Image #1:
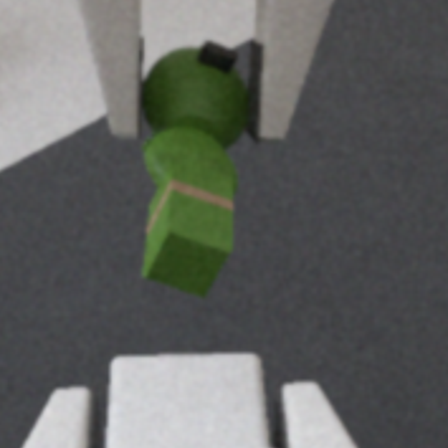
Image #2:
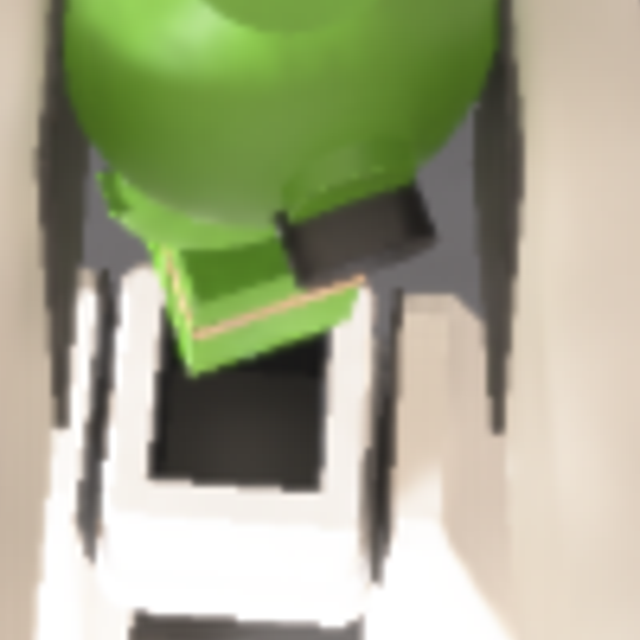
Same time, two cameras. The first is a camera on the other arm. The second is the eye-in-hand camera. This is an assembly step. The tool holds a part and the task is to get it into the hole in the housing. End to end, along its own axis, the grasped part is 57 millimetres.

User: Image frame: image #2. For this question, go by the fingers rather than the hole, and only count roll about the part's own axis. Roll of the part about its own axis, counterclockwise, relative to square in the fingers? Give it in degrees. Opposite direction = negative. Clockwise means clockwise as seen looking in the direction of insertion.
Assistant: 20
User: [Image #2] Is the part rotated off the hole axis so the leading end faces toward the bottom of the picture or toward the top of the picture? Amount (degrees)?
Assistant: Up, 3 degrees
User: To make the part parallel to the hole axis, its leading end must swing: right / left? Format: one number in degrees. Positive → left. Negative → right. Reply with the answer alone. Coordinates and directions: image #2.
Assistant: -3
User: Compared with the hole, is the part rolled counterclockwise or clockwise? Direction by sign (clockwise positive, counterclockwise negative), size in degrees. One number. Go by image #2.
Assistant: -23
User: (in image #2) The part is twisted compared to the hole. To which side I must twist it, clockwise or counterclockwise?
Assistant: Clockwise
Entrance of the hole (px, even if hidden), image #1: (187, 407)
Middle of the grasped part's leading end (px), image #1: (186, 265)
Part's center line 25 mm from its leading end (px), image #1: (192, 166)
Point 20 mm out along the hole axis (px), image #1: (184, 303)
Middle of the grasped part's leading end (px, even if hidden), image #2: (242, 269)
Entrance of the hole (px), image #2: (240, 397)
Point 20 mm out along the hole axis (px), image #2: (237, 318)
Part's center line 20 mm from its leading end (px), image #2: (257, 178)
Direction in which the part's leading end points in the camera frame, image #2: [-0.04, 0.45, 0.89]
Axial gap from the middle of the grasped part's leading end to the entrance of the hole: 2.91 cm
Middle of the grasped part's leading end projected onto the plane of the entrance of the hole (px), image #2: (247, 391)
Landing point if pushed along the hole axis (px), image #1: (190, 409)
